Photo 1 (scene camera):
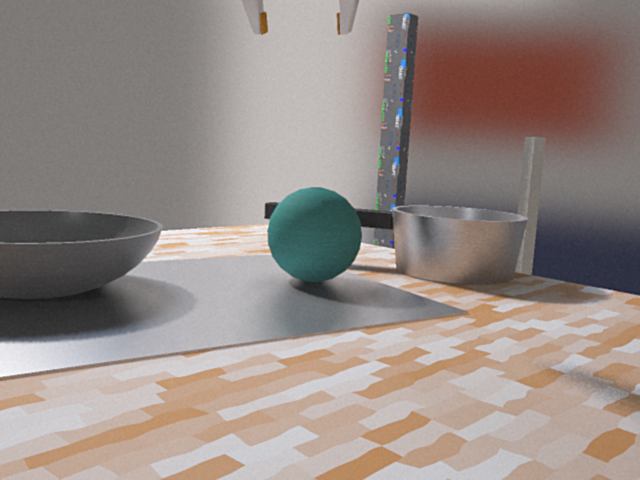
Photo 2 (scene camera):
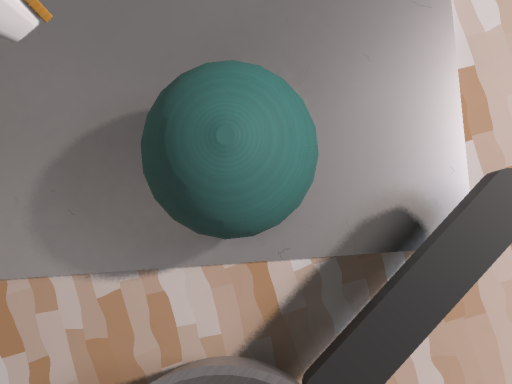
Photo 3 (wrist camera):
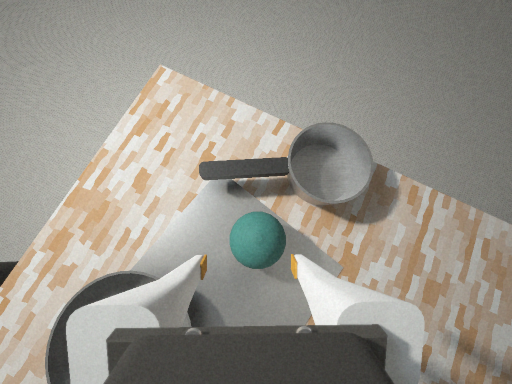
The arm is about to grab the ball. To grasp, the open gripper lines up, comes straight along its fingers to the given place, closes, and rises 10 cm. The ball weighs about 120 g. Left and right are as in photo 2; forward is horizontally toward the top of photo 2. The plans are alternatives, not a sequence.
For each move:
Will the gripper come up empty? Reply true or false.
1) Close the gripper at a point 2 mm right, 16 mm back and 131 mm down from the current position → true
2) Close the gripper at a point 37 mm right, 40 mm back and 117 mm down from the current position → true
